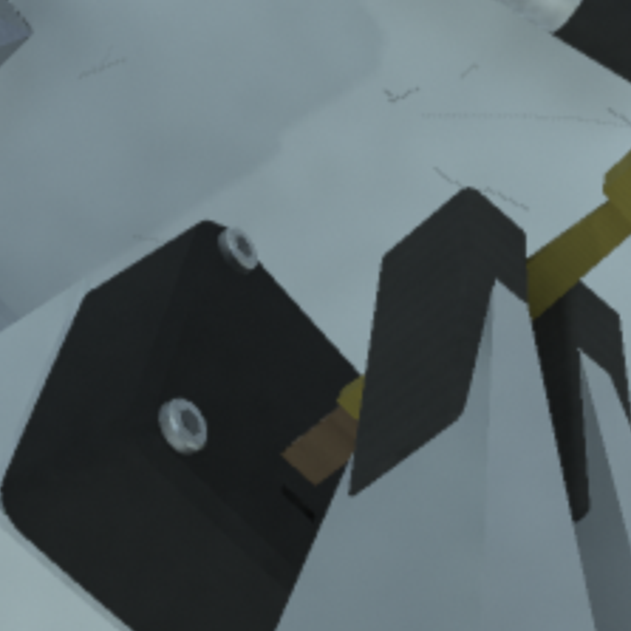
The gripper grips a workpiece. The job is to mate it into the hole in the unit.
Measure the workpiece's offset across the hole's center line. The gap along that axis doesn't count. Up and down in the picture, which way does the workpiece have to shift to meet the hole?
Down
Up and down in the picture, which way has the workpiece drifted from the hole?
Up
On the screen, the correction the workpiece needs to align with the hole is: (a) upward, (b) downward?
(b) downward
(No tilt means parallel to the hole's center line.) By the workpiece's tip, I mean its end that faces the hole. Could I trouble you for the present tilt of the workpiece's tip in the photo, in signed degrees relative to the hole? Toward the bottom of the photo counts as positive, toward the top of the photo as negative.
+9°
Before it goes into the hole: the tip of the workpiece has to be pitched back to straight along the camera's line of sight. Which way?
Toward the lens
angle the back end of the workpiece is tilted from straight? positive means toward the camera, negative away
+6°
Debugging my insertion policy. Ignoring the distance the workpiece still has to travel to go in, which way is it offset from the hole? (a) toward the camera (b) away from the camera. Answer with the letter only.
a
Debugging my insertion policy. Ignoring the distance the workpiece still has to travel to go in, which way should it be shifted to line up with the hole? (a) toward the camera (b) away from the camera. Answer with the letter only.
b
